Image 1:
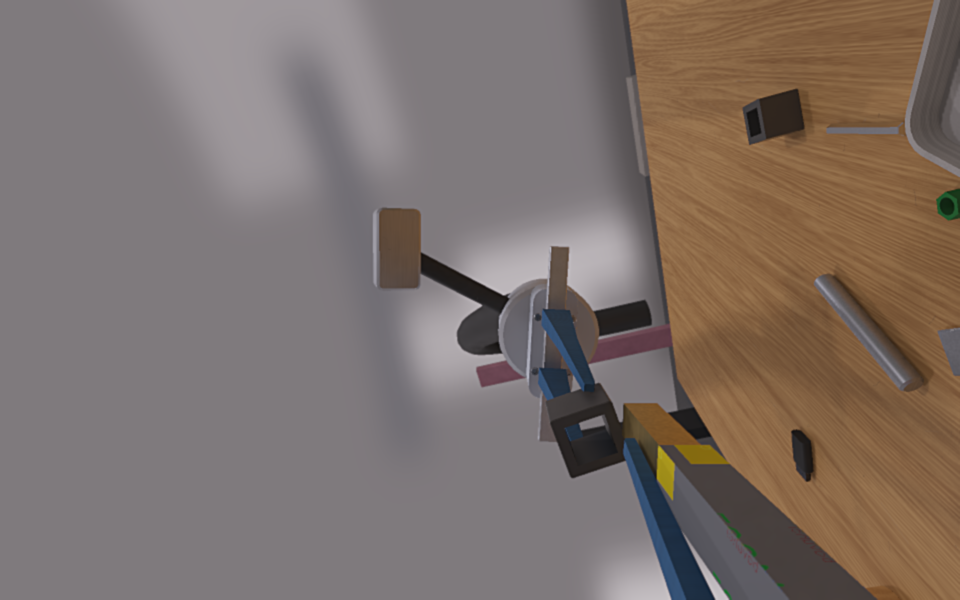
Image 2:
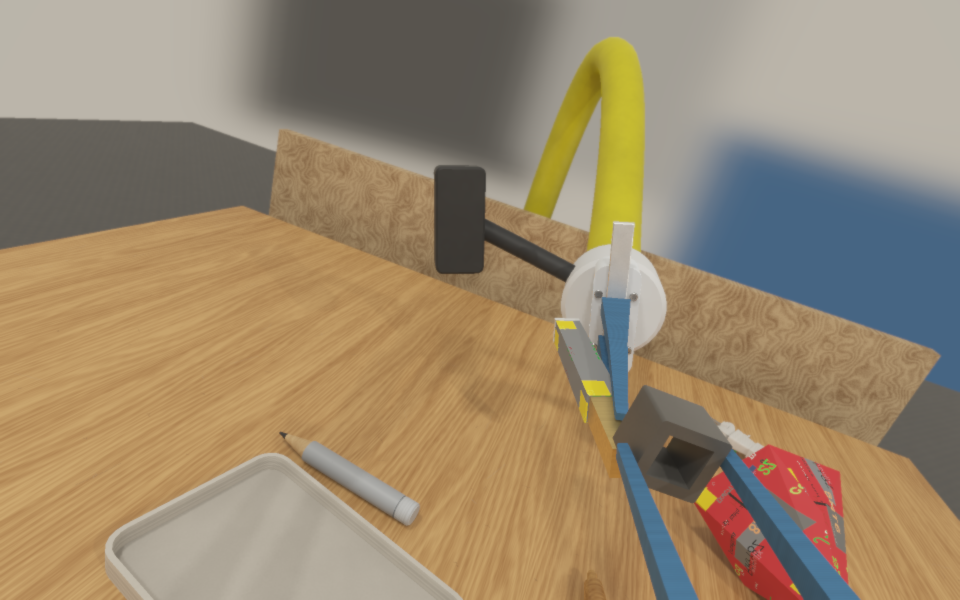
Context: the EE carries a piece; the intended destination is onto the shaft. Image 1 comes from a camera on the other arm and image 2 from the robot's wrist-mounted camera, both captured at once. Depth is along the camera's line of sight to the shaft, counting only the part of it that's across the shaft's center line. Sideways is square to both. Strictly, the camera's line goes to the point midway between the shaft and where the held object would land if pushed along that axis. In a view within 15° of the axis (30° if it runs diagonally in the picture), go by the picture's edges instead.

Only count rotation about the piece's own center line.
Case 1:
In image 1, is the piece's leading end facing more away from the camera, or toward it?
toward
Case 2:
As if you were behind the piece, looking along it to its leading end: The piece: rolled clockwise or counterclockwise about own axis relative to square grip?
clockwise
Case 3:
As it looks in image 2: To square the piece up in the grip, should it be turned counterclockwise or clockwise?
counterclockwise
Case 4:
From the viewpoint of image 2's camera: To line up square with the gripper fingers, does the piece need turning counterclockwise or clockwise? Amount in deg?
counterclockwise, 23°
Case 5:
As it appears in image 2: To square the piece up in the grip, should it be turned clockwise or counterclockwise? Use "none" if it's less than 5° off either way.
counterclockwise
